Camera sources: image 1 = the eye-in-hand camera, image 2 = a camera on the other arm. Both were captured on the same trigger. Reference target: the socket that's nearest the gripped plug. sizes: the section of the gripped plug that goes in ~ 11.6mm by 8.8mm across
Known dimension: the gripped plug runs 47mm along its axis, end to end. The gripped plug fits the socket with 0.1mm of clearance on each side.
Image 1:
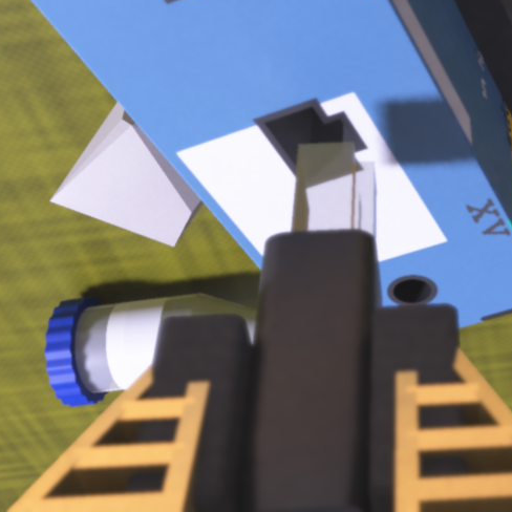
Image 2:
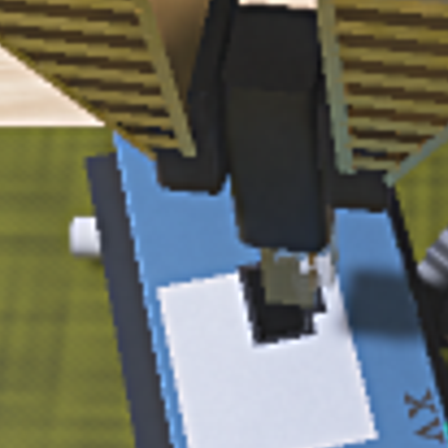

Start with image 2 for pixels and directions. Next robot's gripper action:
Twist the gripped plug 20.9° counterclockwise, as seen from its tail end. Shift the gripped plug 3.3 mm left. Then slide it straight in.
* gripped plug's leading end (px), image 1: x=331, y=175
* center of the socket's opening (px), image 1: x=309, y=145
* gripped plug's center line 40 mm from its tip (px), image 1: x=313, y=474
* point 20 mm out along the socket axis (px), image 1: x=300, y=265
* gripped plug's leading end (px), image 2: x=296, y=270
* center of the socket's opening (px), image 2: x=276, y=300
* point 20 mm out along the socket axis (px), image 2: x=266, y=218
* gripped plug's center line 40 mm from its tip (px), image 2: x=278, y=83
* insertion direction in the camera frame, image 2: [0.02, 0.49, 0.87]
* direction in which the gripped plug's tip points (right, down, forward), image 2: [0.02, 0.49, 0.87]
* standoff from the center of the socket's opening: 6.7 mm
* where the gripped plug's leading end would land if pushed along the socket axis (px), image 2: x=299, y=296
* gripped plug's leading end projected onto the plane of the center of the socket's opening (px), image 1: x=333, y=138
